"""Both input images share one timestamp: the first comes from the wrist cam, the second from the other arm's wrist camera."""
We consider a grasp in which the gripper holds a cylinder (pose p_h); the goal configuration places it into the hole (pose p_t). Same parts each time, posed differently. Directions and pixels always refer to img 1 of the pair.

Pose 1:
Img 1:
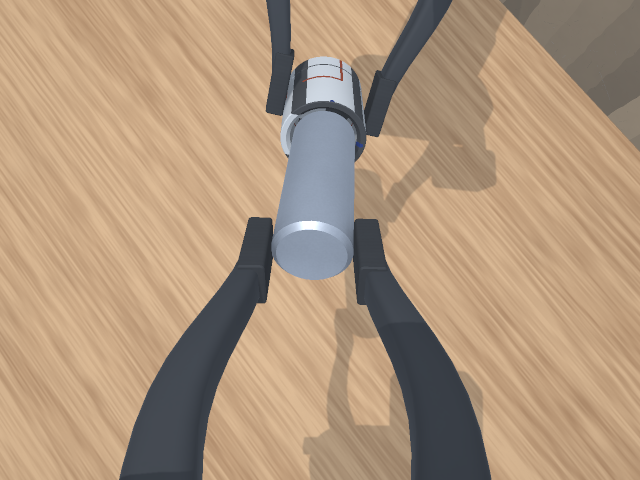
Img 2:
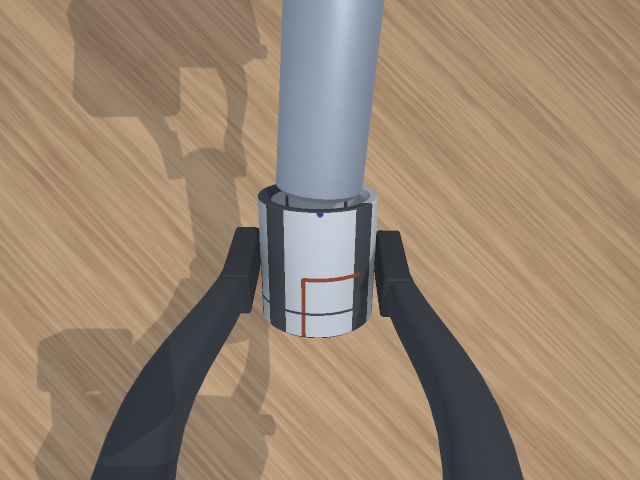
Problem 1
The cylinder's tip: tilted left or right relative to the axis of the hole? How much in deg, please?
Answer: 3° right
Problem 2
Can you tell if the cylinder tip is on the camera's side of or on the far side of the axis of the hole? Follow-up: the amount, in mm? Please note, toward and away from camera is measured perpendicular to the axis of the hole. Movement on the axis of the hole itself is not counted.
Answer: 2.9 mm to the camera's side
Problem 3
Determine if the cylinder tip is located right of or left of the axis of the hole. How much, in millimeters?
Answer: 0.4 mm right
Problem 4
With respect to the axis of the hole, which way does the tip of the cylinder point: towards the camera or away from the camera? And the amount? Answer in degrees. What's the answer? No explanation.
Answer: 3° away

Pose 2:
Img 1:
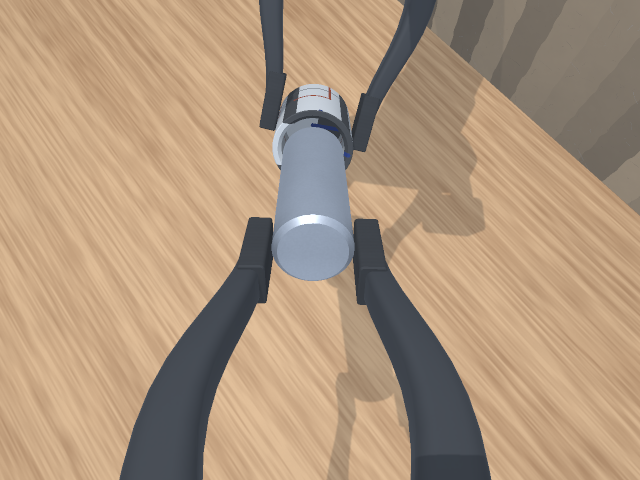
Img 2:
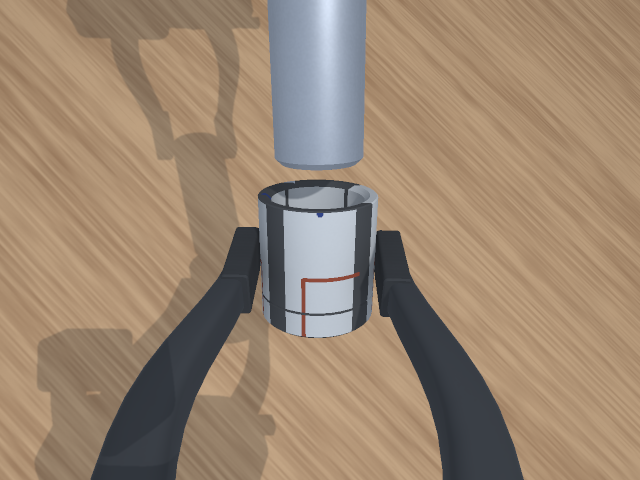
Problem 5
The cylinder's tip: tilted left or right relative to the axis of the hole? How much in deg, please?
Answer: 1° left
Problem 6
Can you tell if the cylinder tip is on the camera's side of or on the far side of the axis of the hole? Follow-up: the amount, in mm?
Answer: 2.9 mm to the camera's side
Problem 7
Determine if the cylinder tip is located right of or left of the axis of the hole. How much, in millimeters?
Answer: 0.2 mm right
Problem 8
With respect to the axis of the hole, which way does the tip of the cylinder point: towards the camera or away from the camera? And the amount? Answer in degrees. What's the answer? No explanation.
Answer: 1° towards
